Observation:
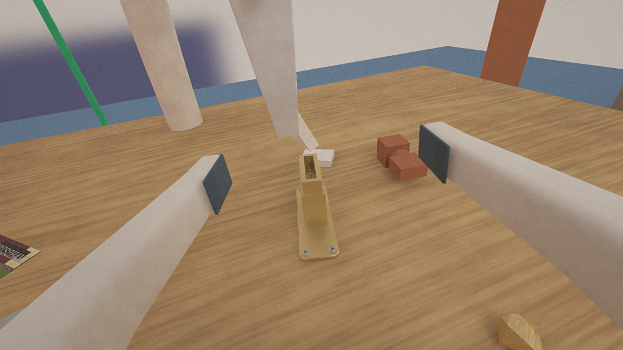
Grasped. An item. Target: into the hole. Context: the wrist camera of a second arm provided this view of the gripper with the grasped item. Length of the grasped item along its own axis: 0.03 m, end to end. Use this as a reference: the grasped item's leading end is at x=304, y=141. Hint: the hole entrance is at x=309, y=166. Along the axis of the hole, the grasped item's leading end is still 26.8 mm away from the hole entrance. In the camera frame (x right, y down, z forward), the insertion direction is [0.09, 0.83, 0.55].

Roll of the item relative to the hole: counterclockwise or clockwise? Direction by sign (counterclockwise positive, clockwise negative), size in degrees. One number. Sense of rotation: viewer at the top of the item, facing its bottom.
22

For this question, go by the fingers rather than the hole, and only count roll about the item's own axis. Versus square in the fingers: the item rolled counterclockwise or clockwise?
counterclockwise

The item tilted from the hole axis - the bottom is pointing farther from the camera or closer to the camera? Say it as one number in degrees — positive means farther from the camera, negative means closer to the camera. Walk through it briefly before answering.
Bottom at x=304, y=141
10 mm back along its center line: x=298, y=132
If it were straight, that would be at x=303, y=130
The difference has a component of 0.3 px closer to the camera
At about 0.51 px/mm, that's 0.3 / 0.51 = 0.6 mm
Its top leans asin(0.6 / 10) = 3° that way, so its bottom points farther from the camera
Answer: 3

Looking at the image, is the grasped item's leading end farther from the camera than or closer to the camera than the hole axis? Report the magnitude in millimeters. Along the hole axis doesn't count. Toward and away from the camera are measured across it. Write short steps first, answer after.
Bottom at x=304, y=141, hole at x=309, y=166
Gap along the axis ≈ 26.8 mm
Pushed straight in, it lands at x=308, y=169
Its miss has a component of 2.5 px closer to the camera
Scale that way ≈ 0.59 px/mm
Offset = 2.5 / 0.59 = 4.2 mm
Answer: closer, 4.2 mm
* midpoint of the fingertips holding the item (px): x=288, y=124
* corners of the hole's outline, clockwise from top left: x=303, y=156, x=313, y=155, x=316, y=178, x=306, y=179
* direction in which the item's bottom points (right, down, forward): [0.49, 0.68, 0.55]
